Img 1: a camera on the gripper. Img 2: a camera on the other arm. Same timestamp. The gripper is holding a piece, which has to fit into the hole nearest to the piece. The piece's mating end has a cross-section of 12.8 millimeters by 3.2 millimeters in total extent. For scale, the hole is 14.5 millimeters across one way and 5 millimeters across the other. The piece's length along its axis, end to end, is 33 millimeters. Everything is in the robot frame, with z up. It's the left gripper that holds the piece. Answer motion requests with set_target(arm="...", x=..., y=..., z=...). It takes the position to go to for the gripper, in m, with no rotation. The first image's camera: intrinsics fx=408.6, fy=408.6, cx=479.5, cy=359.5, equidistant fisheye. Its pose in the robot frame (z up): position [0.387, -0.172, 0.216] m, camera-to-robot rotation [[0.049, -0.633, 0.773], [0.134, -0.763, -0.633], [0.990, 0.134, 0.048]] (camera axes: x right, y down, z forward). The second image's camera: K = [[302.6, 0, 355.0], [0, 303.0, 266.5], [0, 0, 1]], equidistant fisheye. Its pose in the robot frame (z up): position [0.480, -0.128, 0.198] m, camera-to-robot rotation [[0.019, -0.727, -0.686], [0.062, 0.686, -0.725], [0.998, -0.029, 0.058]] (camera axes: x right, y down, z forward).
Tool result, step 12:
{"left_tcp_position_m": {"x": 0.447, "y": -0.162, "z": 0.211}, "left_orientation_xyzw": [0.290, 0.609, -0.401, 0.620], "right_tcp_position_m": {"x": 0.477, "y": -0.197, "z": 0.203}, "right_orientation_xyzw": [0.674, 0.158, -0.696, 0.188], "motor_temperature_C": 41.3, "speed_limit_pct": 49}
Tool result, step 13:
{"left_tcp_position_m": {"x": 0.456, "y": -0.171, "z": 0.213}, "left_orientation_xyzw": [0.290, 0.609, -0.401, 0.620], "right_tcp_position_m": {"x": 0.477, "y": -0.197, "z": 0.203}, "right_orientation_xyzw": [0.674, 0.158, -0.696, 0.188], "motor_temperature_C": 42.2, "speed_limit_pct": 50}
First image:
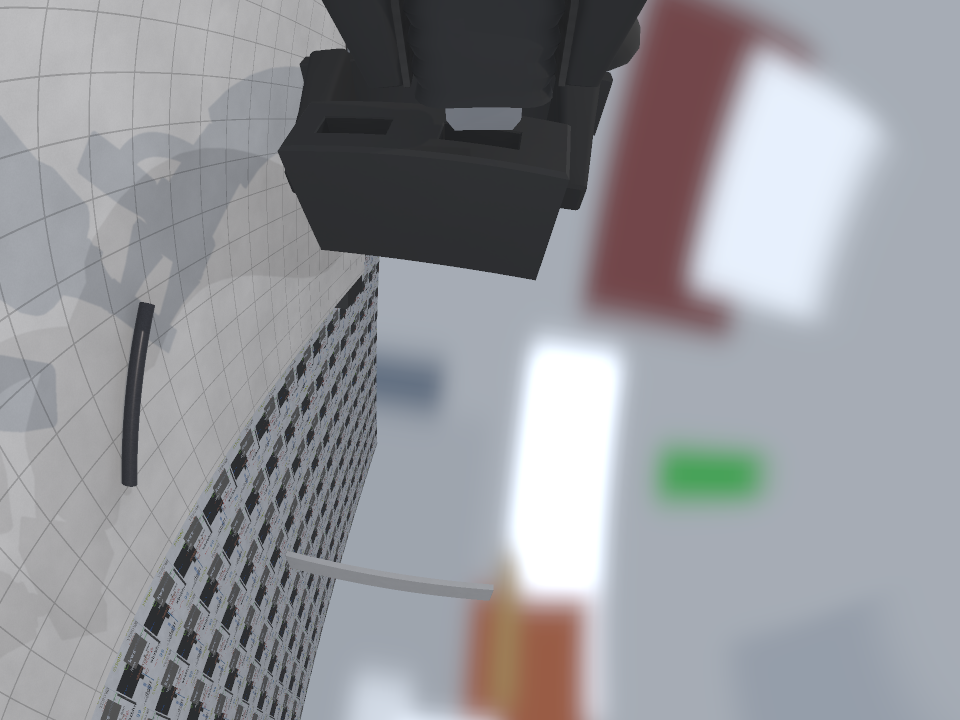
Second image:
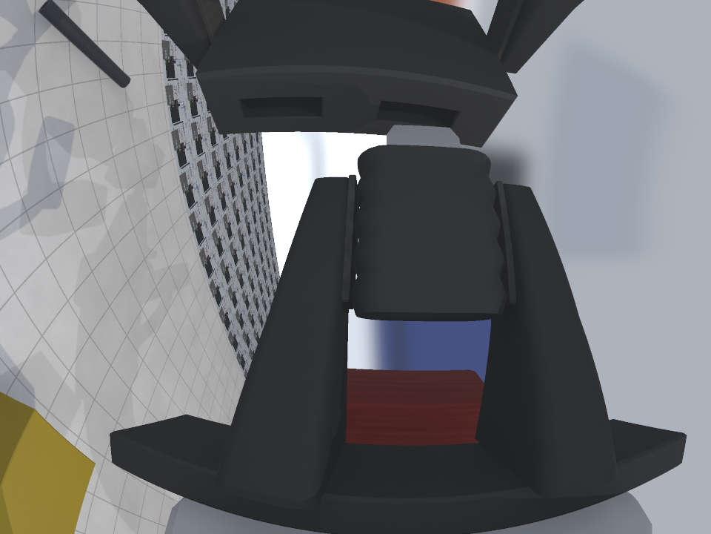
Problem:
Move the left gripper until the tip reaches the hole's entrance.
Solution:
set_target(arm="left", x=0.458, y=-0.173, z=0.213)
